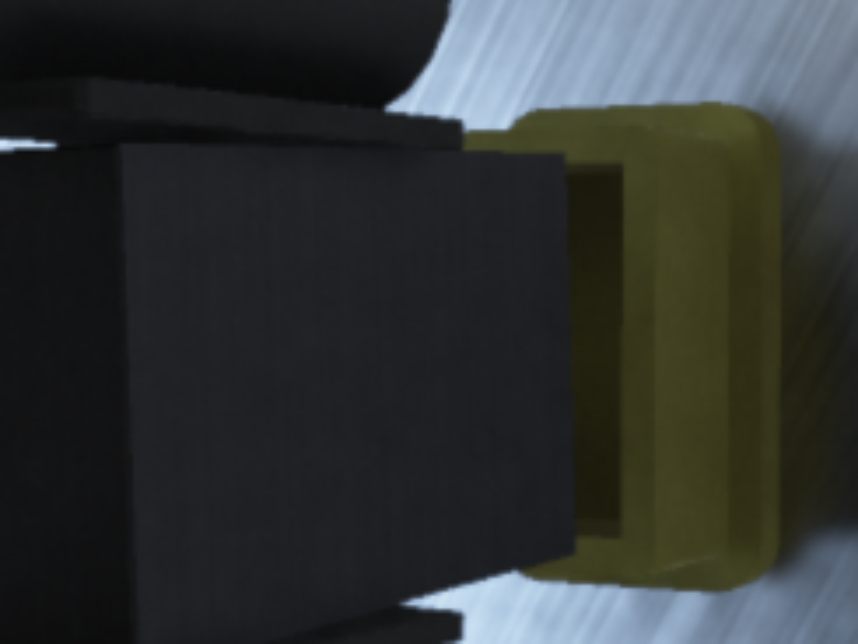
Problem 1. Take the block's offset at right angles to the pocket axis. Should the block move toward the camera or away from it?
away
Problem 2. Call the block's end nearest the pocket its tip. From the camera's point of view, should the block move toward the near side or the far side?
Toward the far side.
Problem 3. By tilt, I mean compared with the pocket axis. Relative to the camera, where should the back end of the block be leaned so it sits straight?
Toward the camera
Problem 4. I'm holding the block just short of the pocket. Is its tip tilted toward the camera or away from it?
Toward the camera.
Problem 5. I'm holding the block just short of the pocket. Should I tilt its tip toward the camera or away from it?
Away from the camera.
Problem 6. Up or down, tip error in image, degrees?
Up 3°
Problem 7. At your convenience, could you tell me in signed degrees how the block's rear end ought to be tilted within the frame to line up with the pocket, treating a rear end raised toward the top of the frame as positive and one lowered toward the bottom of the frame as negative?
+3°
